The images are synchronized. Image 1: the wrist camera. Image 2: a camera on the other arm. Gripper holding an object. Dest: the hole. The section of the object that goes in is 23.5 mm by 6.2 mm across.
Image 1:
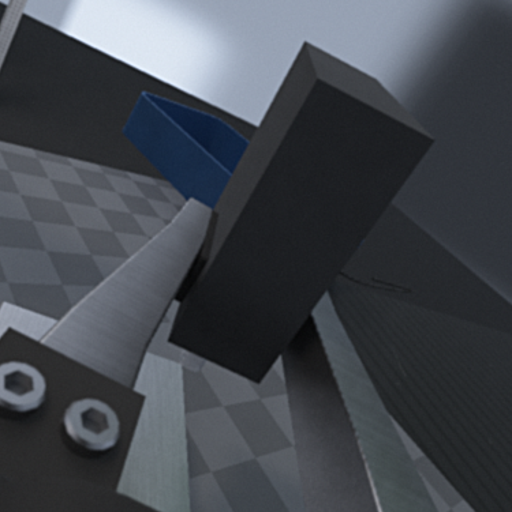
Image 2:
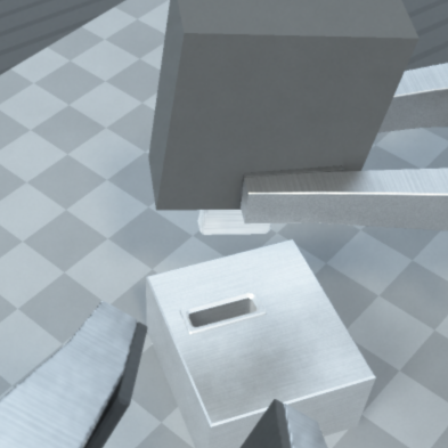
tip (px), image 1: [195, 340]
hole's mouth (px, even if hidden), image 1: [117, 382]
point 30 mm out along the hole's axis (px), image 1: [162, 310]
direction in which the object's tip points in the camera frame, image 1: [-0.44, 0.80, 0.41]
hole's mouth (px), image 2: [222, 310]
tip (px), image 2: [233, 227]
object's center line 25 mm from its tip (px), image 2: [248, 172]
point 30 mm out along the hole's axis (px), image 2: [229, 252]
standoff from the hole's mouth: 28.4 mm
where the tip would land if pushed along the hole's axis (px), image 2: [227, 282]
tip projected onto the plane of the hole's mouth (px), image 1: [149, 409]

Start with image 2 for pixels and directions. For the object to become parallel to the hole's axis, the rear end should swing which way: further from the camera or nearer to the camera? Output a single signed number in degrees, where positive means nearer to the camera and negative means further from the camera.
-2

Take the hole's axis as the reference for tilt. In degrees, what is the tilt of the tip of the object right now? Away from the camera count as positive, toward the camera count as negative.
+2°

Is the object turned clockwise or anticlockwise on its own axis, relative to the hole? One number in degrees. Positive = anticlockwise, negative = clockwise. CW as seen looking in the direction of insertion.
-12

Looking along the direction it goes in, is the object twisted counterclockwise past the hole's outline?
No.

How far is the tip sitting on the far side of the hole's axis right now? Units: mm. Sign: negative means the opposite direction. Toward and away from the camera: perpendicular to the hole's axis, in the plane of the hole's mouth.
12.6

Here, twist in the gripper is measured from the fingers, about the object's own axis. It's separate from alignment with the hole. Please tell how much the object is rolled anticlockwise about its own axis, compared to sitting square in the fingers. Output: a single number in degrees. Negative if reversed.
0

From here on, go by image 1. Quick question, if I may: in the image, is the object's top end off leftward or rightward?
It is off 2° leftward.
